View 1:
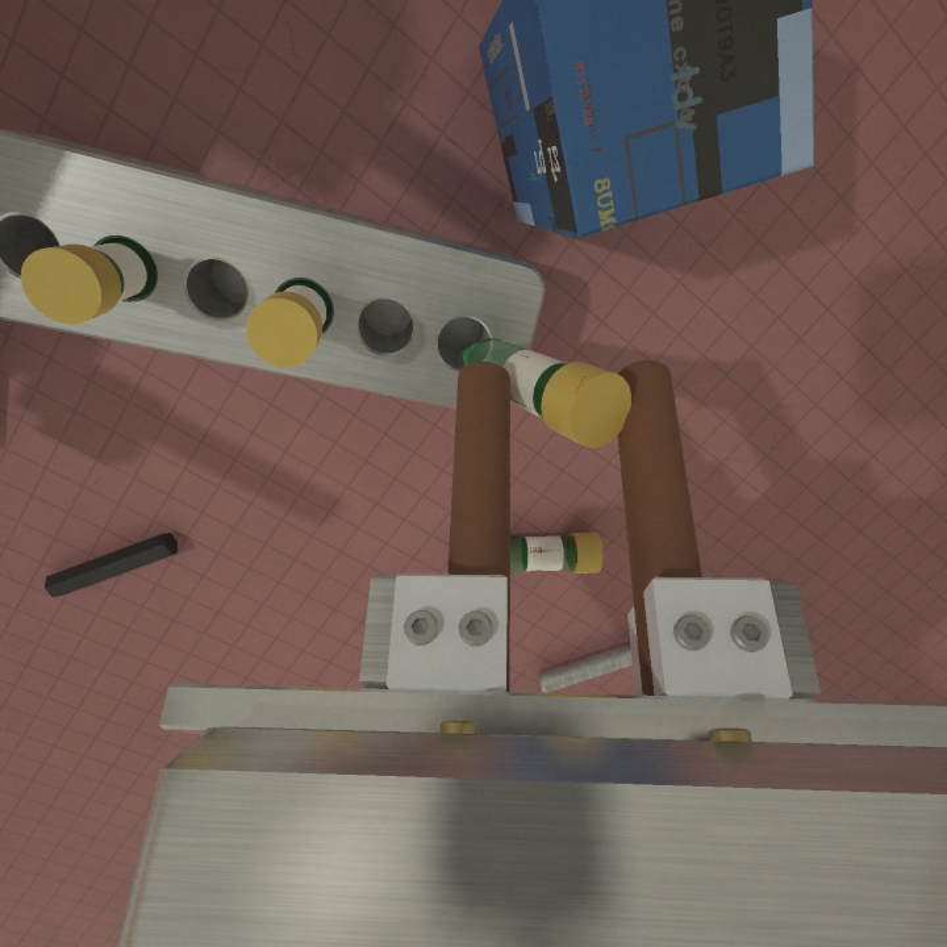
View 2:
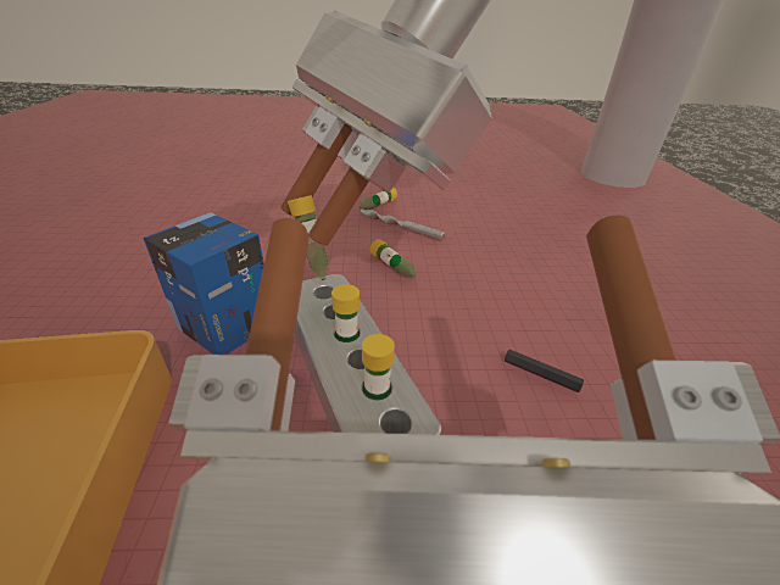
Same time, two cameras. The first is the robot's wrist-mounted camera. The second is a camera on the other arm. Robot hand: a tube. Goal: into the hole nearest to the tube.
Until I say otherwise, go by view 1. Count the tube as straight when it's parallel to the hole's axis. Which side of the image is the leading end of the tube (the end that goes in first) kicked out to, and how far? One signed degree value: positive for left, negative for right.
24°
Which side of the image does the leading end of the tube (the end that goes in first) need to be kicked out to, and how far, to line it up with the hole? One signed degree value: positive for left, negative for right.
-24°
